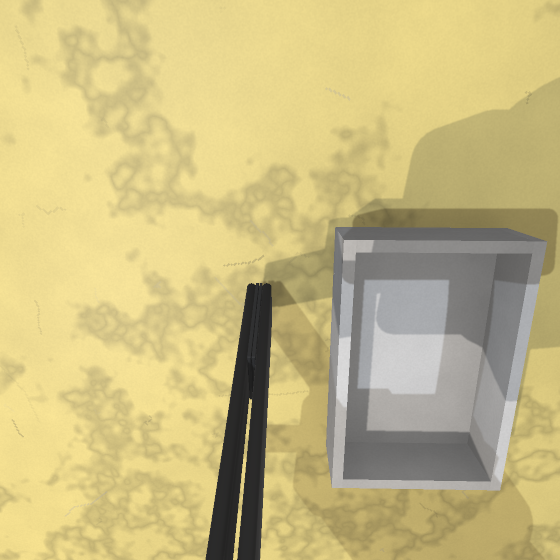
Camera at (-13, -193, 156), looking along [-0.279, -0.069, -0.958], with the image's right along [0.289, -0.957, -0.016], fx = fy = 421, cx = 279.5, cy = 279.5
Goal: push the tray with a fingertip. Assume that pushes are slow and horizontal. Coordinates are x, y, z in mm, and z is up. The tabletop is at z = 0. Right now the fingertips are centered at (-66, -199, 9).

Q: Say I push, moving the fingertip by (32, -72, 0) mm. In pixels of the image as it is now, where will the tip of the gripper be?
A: (476, 278)

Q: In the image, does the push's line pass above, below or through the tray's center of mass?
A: Above it

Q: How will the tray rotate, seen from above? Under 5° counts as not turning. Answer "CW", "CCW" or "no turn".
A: CW

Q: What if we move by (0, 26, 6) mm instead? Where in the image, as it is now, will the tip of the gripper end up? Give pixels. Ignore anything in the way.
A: (187, 286)

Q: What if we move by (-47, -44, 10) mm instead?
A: (334, 451)

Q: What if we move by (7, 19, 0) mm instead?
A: (215, 269)
